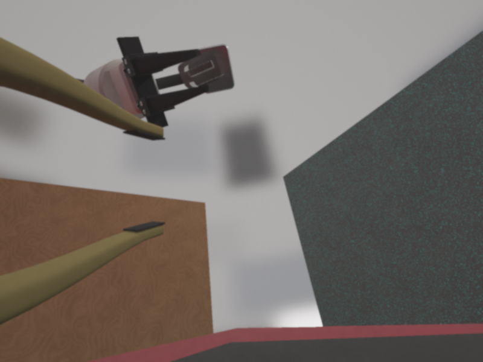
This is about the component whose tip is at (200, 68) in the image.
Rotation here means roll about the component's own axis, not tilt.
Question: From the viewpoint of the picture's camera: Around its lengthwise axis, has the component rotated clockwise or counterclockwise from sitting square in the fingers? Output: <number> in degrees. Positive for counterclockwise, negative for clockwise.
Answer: 10

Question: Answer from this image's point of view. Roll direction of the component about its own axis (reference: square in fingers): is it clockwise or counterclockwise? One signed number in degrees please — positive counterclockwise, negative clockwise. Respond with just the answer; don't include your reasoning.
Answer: 10

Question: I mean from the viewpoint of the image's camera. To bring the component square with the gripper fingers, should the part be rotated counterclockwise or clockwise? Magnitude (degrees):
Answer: Clockwise, 10°

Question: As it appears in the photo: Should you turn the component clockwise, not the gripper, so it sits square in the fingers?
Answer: Yes
